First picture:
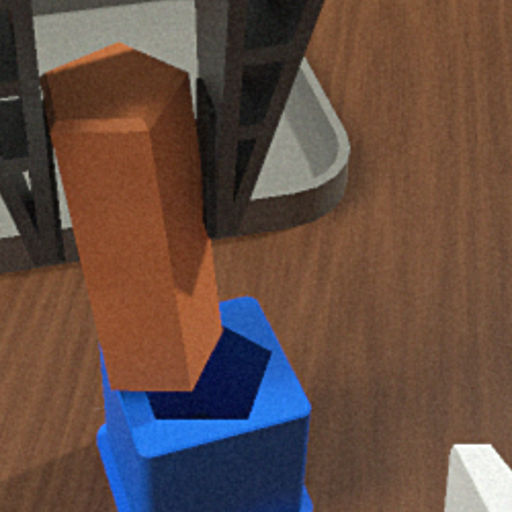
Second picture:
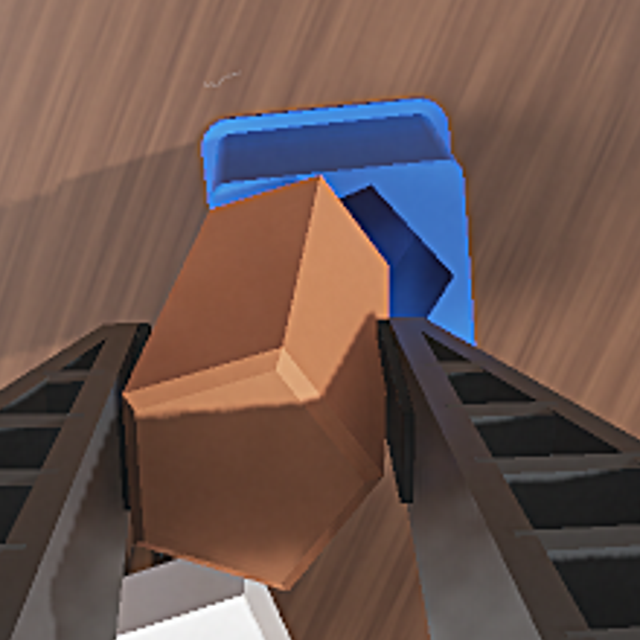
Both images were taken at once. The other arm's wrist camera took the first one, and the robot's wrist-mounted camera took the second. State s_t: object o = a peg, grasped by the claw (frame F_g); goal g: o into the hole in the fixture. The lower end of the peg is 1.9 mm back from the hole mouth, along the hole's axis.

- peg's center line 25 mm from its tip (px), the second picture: (273, 336)
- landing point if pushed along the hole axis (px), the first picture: (158, 359)
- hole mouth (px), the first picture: (201, 369)
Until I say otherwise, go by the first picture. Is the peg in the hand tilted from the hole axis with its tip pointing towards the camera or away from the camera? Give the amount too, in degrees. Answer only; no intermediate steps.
1° away
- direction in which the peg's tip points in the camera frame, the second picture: [0.02, -0.32, 0.95]
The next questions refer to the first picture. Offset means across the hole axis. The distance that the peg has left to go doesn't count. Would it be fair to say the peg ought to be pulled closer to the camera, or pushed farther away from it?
pulled
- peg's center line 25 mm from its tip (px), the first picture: (139, 248)
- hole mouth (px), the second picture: (347, 287)
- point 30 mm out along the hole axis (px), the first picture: (201, 240)
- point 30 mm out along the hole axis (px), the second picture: (366, 381)
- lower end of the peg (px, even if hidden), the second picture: (291, 262)
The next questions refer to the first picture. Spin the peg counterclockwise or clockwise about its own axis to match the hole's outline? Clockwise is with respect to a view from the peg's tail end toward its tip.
counterclockwise
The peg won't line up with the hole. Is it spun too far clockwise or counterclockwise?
It's spun 5° too far clockwise.
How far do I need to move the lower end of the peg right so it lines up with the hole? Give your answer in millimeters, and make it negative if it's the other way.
7
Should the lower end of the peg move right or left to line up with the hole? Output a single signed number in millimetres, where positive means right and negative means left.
7
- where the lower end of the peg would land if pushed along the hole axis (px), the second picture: (291, 257)
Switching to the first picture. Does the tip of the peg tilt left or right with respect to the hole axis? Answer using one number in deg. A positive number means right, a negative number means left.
6
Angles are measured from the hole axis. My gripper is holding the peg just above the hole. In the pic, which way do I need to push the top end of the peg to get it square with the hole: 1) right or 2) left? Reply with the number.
1
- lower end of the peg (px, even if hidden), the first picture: (158, 351)
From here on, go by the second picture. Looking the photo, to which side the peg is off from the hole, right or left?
Left
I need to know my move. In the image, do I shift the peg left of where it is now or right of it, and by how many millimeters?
Right of it, 6 mm
